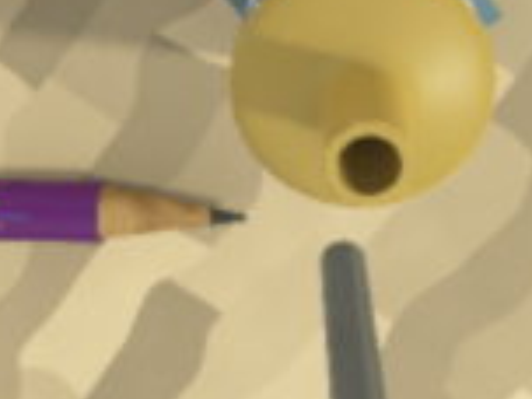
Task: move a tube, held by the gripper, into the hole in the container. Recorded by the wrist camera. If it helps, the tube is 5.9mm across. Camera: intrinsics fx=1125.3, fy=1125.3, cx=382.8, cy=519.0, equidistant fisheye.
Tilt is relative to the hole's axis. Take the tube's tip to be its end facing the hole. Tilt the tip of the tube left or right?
Right
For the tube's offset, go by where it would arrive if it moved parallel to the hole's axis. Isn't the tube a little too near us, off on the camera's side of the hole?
No
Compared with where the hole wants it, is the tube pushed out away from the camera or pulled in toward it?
Pushed out
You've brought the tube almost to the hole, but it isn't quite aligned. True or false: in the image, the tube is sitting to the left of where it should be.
True
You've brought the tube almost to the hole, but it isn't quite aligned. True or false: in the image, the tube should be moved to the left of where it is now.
False
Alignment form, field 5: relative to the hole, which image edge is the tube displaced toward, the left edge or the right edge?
Left edge
